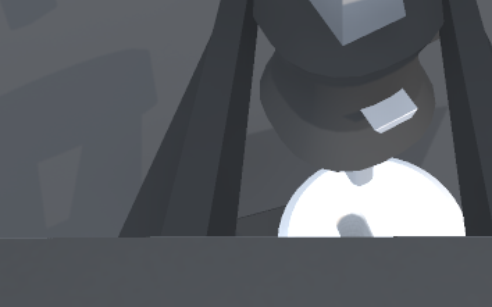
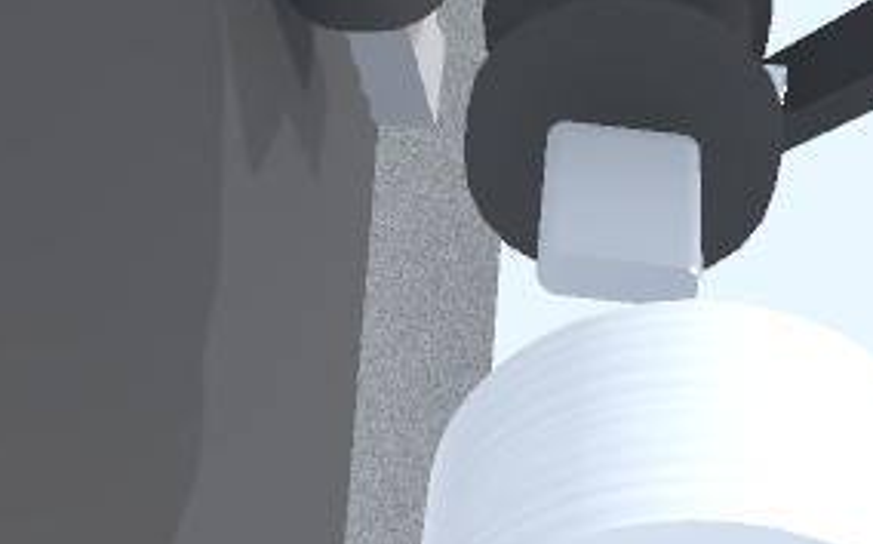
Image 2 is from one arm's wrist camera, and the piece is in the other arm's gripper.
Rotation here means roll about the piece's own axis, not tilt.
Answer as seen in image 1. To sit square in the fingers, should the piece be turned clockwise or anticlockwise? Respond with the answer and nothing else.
Clockwise
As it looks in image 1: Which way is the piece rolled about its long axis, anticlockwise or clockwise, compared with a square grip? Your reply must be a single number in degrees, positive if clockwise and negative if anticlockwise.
-30
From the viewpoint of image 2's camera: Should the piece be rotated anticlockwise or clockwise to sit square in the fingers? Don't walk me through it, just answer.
Anticlockwise
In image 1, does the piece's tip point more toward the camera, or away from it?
Away
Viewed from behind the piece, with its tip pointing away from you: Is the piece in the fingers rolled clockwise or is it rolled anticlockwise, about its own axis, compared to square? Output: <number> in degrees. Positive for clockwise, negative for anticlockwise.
-30
